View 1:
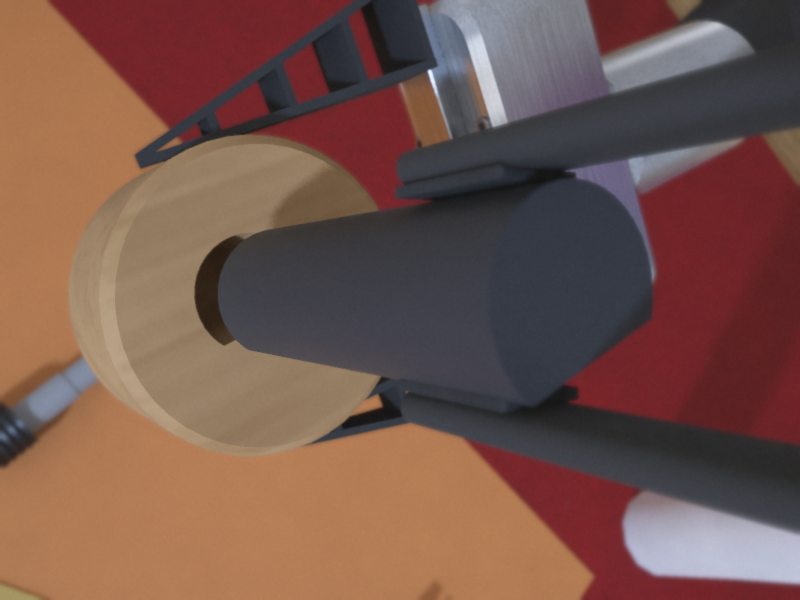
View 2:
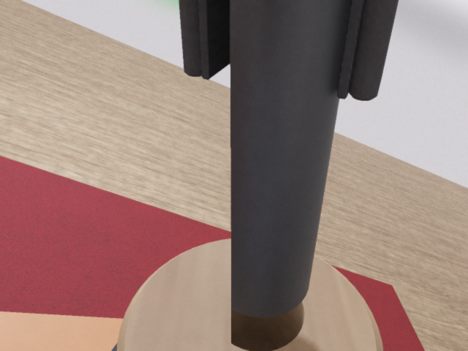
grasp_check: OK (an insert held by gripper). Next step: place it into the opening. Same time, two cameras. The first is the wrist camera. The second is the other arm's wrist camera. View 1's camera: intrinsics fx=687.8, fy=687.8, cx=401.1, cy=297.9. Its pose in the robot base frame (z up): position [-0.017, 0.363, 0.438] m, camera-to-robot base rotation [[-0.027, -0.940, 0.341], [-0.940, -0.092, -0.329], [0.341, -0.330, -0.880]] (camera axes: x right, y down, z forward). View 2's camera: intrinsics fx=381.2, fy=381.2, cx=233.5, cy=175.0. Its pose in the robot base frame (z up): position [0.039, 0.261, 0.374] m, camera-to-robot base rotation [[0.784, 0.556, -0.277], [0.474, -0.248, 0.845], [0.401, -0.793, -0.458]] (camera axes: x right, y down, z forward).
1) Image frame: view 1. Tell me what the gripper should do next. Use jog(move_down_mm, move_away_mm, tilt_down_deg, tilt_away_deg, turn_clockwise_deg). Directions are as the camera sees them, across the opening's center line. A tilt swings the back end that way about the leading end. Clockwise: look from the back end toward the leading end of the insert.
jog(0.0, 0.0, 0, 0, 0)
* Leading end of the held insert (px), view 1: (280, 293)
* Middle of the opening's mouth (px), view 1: (254, 293)
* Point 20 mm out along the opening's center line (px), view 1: (295, 293)
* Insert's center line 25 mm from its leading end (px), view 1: (343, 294)
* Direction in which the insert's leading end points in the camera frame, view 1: [-0.56, -0.01, 0.83]
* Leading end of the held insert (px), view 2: (259, 275)
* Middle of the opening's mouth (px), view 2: (257, 308)
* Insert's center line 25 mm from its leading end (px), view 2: (263, 197)
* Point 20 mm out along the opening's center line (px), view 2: (260, 257)
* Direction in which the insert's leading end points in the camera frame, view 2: [0.00, 0.83, 0.55]
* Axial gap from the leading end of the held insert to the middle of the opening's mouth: 13.5 mm
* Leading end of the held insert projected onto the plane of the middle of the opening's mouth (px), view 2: (257, 308)
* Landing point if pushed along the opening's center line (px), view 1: (254, 293)
